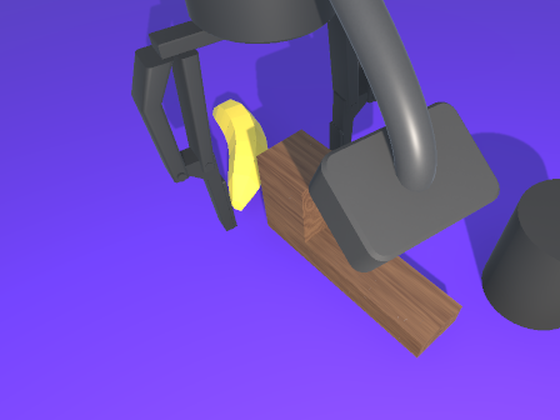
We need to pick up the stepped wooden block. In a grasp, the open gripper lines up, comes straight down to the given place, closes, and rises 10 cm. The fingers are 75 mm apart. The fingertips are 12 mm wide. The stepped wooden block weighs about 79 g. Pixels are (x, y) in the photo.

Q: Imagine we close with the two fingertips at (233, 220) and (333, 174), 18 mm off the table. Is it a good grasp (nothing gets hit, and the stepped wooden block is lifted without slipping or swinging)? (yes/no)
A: yes
